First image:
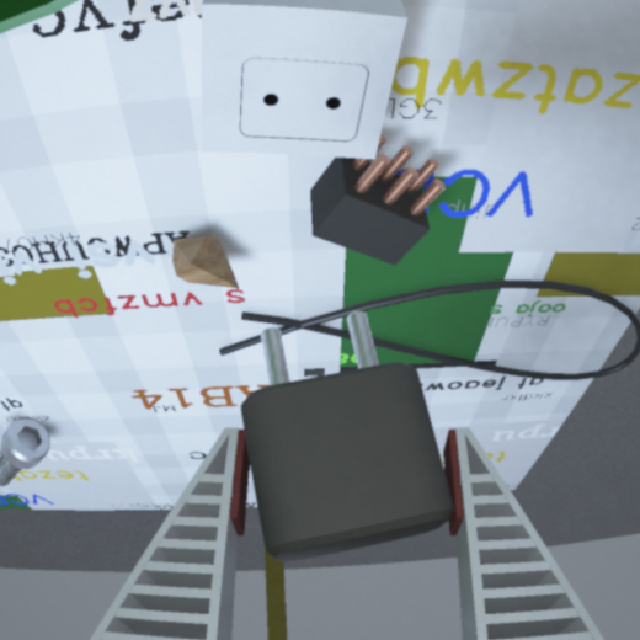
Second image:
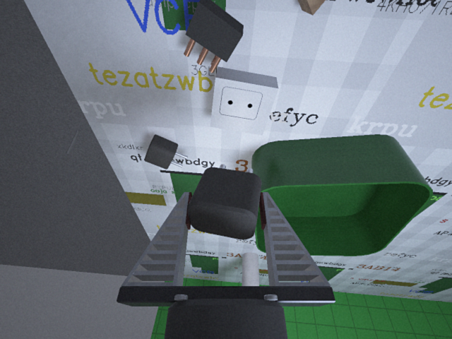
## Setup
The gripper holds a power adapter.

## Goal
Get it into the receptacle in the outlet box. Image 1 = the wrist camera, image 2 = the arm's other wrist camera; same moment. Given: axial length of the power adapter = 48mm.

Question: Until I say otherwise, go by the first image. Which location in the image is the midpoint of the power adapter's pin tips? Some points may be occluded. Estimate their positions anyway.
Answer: [313, 322]
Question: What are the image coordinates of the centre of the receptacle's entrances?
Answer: [302, 101]
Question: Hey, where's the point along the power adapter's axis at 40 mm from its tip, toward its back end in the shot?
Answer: [352, 502]
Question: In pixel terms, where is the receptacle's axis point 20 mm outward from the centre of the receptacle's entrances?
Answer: [304, 140]
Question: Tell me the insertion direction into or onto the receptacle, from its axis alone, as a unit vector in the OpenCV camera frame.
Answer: [-0.07, -0.85, 0.53]
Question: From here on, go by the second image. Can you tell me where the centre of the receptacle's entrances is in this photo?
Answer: [240, 104]
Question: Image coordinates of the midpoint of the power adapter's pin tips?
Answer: [236, 168]
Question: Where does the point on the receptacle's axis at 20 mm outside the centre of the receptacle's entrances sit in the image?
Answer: [239, 116]
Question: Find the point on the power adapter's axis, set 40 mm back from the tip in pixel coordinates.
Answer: [223, 211]
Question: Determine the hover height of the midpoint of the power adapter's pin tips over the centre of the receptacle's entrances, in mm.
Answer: 83 mm
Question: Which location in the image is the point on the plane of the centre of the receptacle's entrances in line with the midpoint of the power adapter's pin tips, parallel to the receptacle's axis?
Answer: [240, 104]
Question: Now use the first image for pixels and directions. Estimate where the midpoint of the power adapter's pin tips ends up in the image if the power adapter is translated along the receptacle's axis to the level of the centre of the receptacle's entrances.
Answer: [302, 101]
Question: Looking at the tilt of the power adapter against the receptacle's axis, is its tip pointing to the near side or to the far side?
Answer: Near side
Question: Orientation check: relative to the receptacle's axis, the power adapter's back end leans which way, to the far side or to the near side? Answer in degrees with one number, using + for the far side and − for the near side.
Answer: 10
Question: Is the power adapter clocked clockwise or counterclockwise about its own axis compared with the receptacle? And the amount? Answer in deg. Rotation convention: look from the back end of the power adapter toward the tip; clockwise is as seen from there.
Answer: Counterclockwise, 8°
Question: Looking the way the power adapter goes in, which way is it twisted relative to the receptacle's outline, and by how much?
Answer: Counterclockwise, 8°
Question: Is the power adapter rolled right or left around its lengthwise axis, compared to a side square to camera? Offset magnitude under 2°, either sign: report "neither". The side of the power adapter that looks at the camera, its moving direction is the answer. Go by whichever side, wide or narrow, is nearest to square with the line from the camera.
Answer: Right
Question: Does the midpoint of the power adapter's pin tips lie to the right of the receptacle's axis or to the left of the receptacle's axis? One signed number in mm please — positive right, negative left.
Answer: 0
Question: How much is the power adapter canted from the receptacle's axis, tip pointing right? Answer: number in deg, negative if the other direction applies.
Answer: -8
